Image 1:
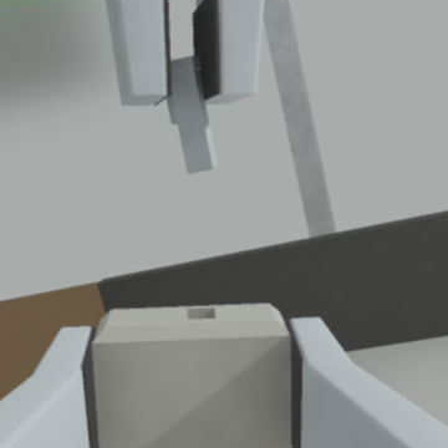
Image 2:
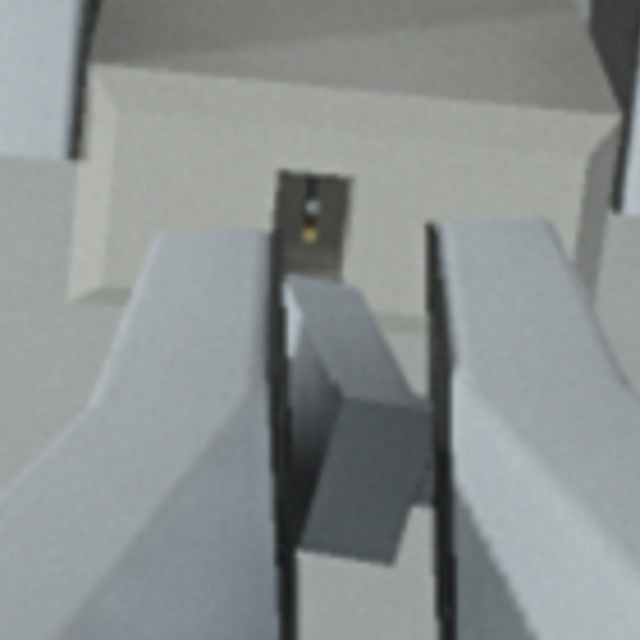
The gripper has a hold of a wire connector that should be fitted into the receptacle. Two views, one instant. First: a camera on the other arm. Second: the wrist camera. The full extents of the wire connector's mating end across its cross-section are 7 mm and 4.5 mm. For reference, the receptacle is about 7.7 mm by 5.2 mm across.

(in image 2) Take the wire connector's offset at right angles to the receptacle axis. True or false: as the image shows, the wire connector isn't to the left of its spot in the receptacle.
False
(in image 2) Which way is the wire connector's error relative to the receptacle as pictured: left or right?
Left
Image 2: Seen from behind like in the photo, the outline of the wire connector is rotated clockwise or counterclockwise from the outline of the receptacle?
clockwise
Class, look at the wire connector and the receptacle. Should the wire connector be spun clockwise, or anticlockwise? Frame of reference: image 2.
anticlockwise
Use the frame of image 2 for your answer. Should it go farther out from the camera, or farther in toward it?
Farther out from the camera, 3.3 mm.
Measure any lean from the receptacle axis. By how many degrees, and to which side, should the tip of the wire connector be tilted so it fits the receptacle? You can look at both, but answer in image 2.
9° to the right
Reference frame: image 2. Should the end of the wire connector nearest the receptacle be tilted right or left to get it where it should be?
right
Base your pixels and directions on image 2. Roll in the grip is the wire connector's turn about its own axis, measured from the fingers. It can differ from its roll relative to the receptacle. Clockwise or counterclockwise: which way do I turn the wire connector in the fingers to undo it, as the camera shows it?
counterclockwise
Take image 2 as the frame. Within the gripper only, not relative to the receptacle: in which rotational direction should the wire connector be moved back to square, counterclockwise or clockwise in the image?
Counterclockwise
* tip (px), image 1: (202, 169)
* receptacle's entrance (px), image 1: (201, 313)
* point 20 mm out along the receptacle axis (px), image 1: (197, 206)
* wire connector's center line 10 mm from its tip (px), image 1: (191, 112)
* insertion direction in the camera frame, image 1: [0.03, 0.97, 0.23]
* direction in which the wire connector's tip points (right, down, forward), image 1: [0.20, 0.95, 0.23]
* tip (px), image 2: (303, 335)
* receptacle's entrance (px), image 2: (311, 228)
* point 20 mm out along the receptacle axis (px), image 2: (316, 344)
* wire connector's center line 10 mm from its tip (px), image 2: (336, 409)
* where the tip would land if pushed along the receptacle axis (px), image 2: (298, 180)
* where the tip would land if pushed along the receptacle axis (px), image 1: (207, 317)
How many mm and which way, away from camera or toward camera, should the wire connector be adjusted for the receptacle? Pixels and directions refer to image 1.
3.2 mm away from the camera.
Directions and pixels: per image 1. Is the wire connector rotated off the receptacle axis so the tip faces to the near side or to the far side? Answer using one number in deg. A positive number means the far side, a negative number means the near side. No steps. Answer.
0
